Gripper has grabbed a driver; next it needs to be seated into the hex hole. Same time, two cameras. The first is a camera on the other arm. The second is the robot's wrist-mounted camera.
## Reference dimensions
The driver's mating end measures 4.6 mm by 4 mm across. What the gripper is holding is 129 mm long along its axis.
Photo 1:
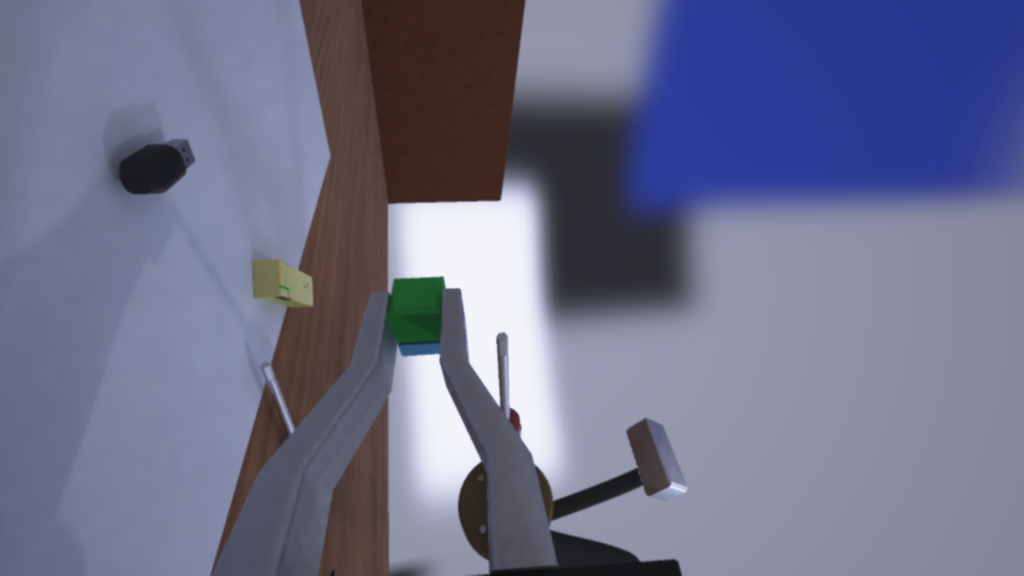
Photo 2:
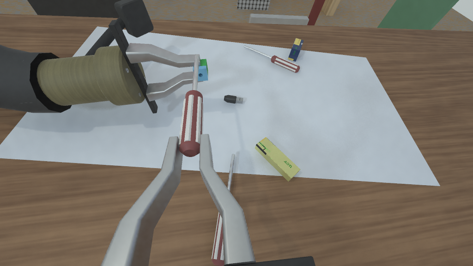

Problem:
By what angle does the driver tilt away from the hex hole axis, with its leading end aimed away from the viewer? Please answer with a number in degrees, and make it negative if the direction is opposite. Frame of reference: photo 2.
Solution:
0
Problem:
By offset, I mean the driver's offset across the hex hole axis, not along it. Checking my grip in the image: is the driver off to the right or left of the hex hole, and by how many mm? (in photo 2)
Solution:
Left, 5.3 mm
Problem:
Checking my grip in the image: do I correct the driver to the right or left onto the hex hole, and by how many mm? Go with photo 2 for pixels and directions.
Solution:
Right, 5.3 mm
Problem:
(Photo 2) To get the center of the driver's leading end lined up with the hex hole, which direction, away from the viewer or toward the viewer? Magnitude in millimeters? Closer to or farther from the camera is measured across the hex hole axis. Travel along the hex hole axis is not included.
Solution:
26.1 mm away
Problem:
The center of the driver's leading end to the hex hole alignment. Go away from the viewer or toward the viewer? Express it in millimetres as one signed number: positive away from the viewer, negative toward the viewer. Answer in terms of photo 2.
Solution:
+26.1
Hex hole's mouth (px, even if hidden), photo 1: (427, 336)
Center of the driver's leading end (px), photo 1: (502, 336)
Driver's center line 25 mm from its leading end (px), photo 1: (503, 372)
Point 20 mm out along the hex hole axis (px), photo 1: (435, 366)
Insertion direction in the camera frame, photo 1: [-0.01, -0.68, -0.74]
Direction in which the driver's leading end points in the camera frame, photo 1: [-0.01, -0.68, -0.74]
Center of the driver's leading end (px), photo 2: (197, 55)
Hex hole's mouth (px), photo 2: (200, 75)
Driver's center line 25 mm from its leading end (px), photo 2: (196, 68)
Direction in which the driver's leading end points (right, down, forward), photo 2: [-0.09, -0.76, 0.64]
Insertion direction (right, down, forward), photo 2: [-0.09, -0.76, 0.64]
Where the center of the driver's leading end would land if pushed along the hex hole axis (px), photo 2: (197, 54)
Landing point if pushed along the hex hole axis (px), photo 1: (501, 330)
